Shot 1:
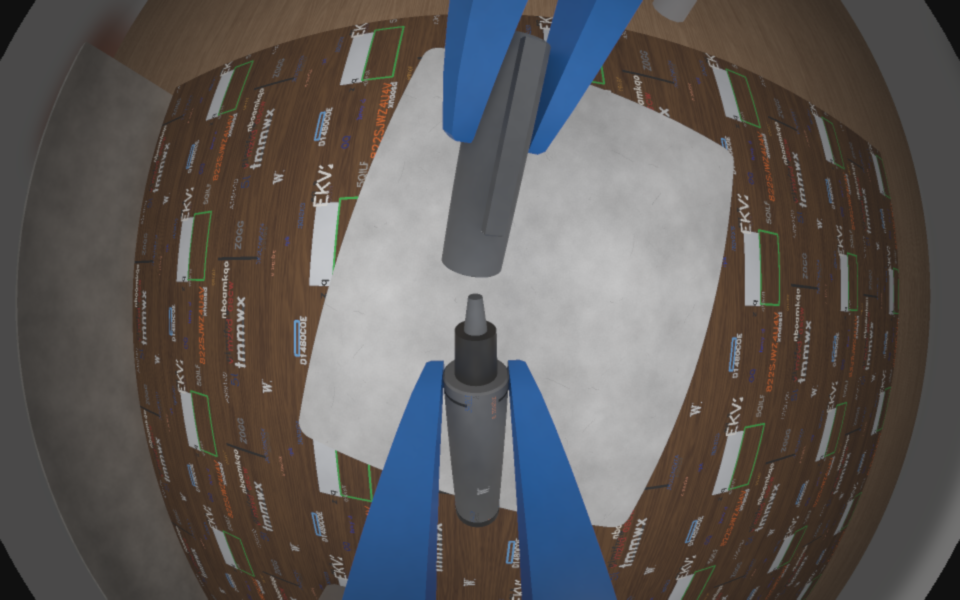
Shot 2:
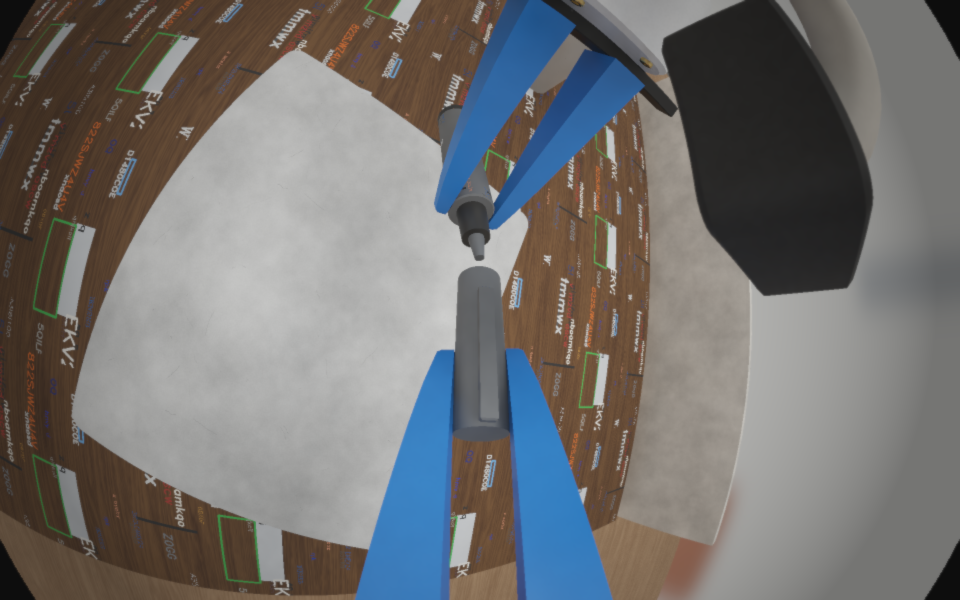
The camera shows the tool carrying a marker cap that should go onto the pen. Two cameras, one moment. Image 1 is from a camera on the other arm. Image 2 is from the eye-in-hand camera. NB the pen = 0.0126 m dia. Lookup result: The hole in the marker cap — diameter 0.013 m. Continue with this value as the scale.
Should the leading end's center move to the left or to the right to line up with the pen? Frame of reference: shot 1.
Right
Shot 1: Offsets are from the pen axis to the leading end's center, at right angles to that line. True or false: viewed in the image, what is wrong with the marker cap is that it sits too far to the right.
False
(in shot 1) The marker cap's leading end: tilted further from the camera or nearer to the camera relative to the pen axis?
Further
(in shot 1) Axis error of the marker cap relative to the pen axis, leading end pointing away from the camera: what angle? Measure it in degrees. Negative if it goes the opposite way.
3
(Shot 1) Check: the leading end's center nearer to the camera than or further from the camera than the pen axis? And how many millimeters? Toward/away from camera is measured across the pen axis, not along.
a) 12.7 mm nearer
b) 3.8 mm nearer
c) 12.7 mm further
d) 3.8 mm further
d
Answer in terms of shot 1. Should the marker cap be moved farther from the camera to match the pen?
No
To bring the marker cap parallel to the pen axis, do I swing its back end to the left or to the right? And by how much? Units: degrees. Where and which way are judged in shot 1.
10° left
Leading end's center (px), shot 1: [471, 264]
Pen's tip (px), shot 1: [475, 296]
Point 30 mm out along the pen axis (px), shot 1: [474, 176]
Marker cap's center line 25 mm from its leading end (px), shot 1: [490, 167]
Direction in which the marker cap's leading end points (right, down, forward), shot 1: [-0.18, 0.86, 0.48]
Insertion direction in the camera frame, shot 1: [0.00, 0.90, 0.44]
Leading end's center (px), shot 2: [479, 280]
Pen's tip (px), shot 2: [479, 258]
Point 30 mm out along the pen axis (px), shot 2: [492, 331]
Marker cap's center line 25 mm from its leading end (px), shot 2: [479, 338]
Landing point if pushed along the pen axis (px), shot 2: [476, 264]
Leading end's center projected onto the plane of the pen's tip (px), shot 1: [471, 290]
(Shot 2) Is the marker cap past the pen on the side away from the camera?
Yes
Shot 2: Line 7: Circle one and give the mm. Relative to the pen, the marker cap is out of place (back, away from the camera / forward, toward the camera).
Back, away from the camera, 3.6 mm
